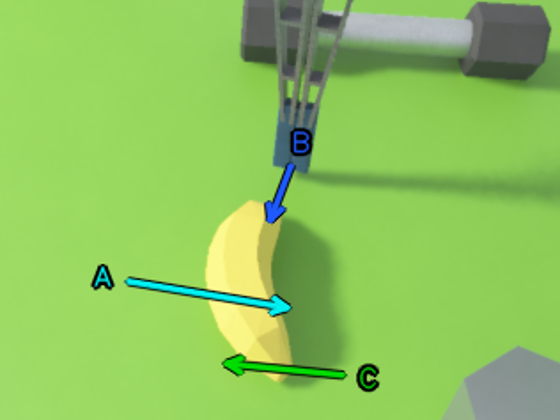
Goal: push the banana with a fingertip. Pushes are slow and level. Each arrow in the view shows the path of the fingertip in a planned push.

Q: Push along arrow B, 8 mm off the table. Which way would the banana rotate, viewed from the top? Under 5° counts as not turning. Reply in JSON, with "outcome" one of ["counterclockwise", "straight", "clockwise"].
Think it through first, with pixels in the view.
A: The push goes from (291, 166) to (270, 219).
In the view, it goes mostly down.
The center of mass is at (247, 275). Projected to the push's height, it's at (246, 281).
The push's line passes through the center of mass.
Pushing down, through the center of mass, slides it with almost no turn.
Answer: {"outcome": "straight"}
